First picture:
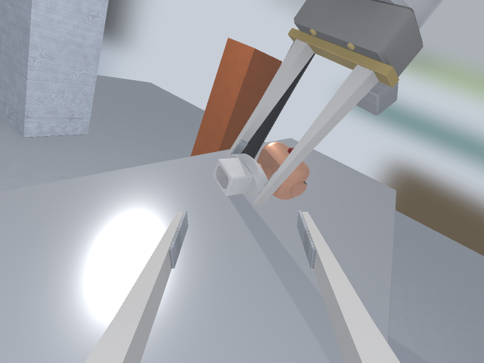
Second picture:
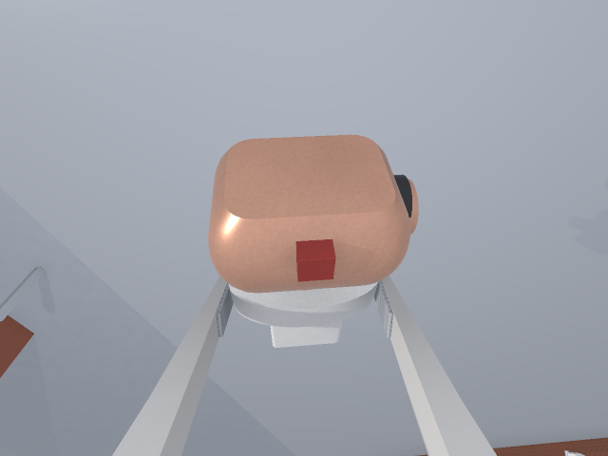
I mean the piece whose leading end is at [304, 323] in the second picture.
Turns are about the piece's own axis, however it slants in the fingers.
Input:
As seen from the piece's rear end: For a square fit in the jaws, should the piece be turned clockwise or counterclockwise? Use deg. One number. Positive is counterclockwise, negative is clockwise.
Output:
-5
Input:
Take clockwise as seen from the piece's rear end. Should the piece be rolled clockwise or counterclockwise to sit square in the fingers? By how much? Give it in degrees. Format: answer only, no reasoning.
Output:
Clockwise, 5 degrees
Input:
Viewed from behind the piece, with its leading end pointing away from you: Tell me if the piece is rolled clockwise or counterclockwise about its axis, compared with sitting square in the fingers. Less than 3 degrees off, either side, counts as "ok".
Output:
Counterclockwise
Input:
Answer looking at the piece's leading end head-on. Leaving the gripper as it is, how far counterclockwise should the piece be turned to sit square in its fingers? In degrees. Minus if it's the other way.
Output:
5
